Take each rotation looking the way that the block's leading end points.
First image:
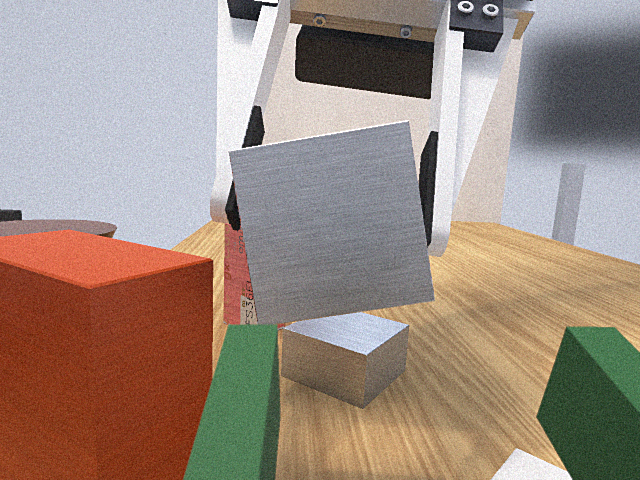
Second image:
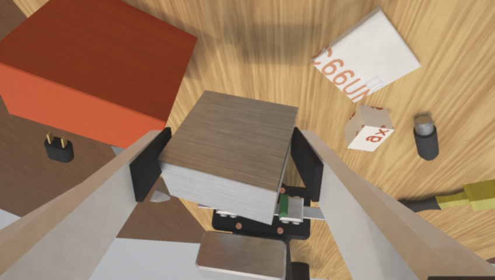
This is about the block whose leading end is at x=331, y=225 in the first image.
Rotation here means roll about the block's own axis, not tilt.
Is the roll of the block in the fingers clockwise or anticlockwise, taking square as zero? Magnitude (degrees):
Clockwise, 17.8 deg
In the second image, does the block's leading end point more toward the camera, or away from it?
Away
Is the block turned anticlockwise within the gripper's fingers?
No
